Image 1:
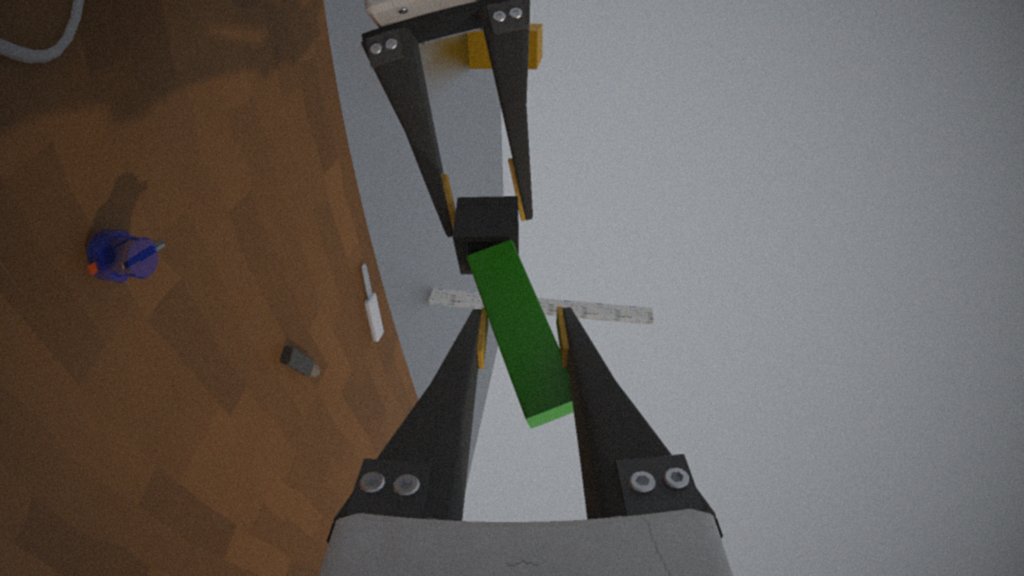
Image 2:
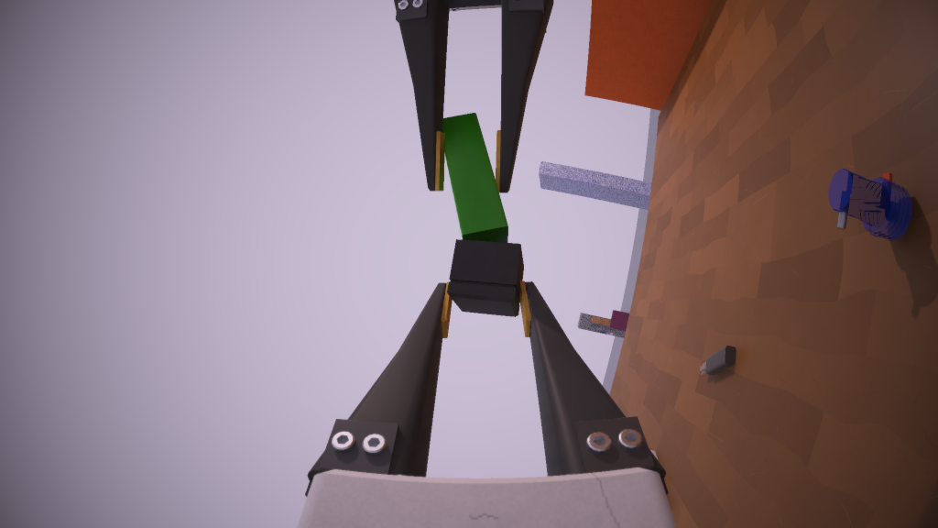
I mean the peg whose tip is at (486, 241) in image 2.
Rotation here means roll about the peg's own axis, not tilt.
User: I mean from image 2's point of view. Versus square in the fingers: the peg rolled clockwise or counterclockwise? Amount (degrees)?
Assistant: 6 degrees clockwise
